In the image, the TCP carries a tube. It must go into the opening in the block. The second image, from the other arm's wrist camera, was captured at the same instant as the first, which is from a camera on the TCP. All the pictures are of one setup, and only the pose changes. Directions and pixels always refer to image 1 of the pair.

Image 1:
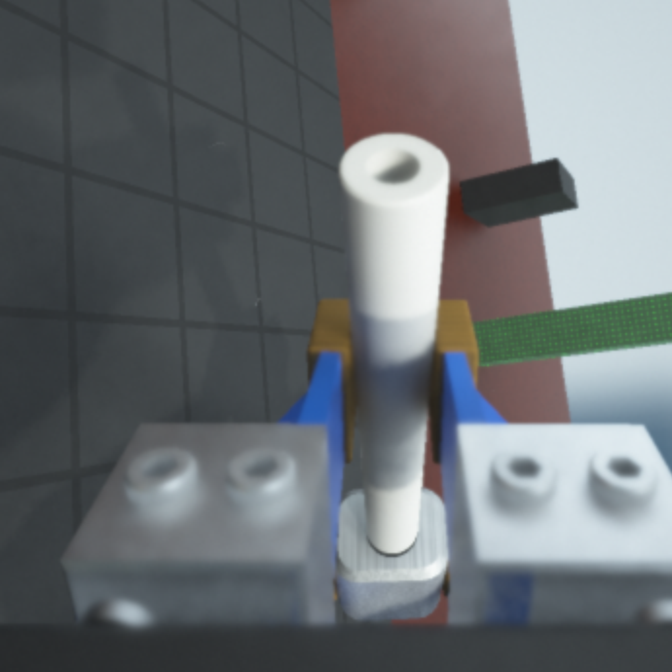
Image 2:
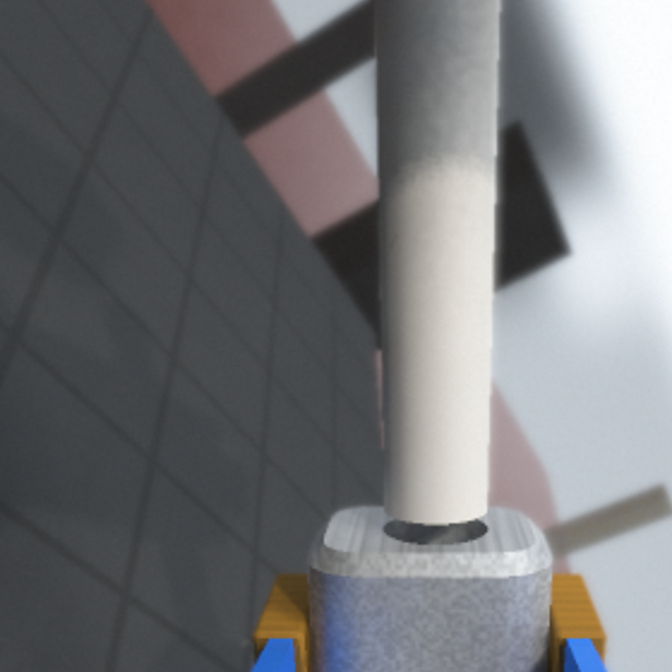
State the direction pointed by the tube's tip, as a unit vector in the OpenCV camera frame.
[-0.01, 0.64, 0.77]
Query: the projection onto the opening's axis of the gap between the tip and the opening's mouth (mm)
2 mm

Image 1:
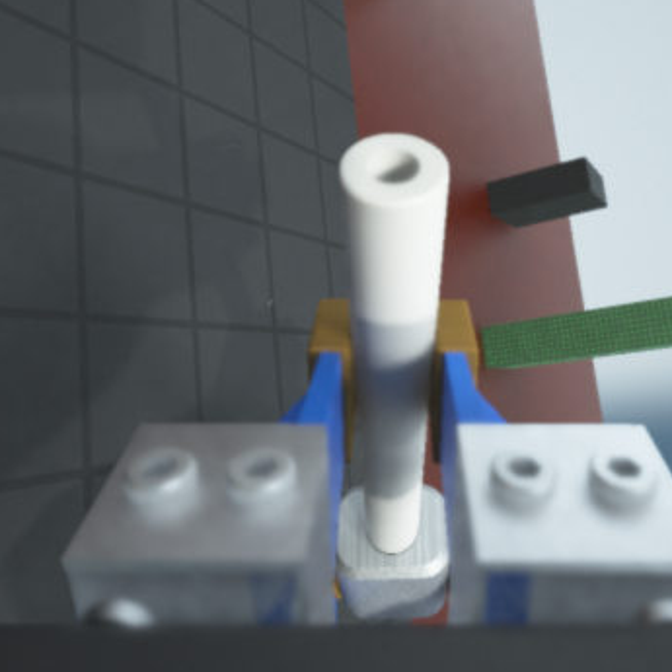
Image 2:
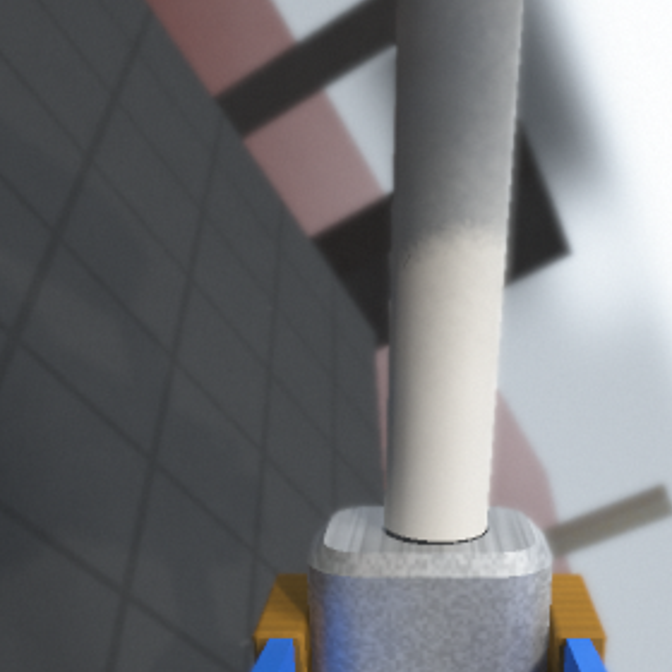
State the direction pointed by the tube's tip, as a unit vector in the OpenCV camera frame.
[-0.01, 0.64, 0.77]
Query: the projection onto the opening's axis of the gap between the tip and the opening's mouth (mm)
0 mm

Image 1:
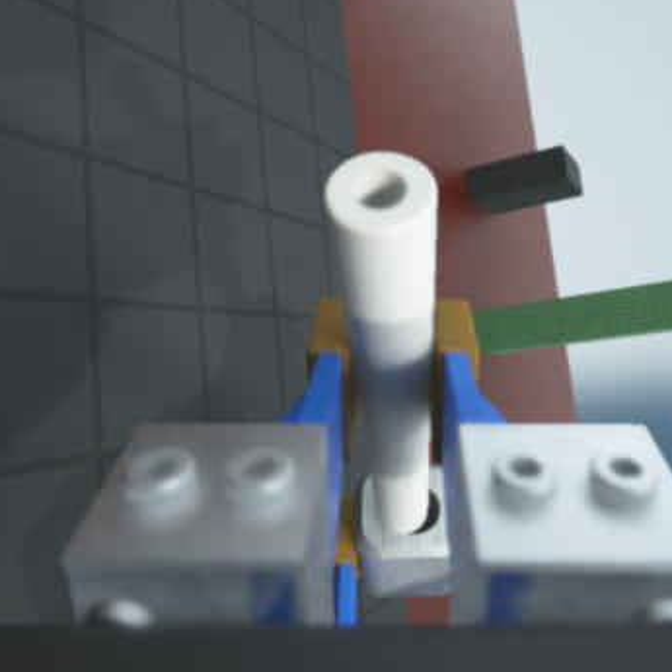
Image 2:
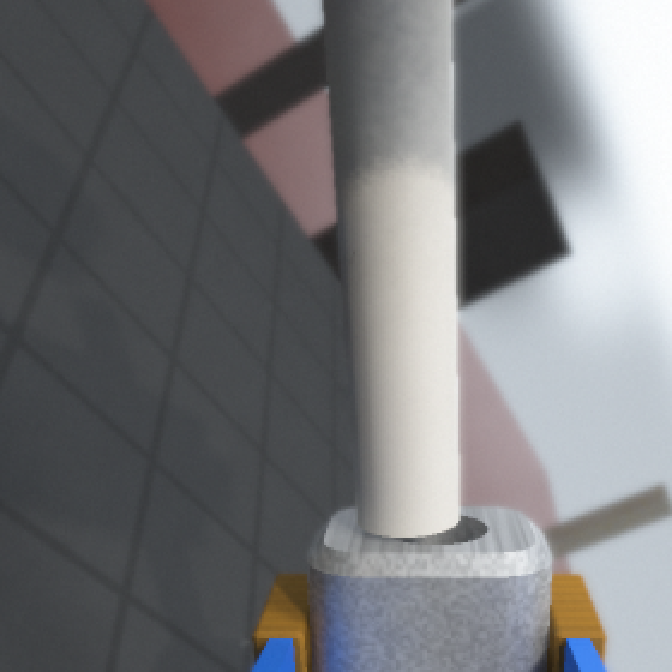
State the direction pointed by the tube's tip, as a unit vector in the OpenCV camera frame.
[0.03, 0.58, 0.81]
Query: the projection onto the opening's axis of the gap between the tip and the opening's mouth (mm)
1 mm
